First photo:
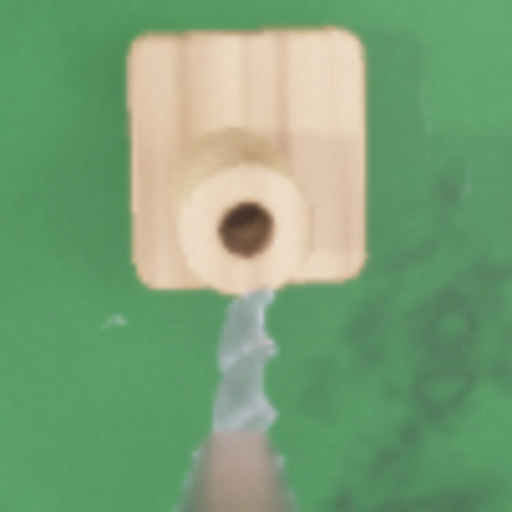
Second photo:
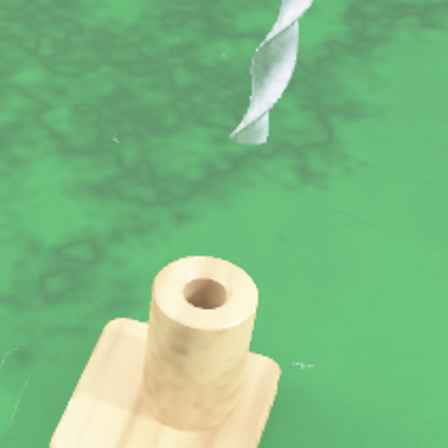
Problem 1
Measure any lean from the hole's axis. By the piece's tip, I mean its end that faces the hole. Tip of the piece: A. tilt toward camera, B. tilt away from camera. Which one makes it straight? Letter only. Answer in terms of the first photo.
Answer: B
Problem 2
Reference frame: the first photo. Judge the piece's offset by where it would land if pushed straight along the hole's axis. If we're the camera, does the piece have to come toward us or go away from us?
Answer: away from us
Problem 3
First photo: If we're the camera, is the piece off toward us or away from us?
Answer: toward us
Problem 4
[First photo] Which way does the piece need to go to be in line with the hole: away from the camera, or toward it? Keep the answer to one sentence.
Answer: It needs to go away from the camera.
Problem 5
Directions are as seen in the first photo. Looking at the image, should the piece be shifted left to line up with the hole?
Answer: No
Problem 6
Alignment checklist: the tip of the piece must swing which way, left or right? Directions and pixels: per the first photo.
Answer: left
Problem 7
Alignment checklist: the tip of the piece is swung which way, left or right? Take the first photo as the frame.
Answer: right
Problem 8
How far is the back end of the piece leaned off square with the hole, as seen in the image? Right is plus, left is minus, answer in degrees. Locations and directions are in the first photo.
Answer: -8°
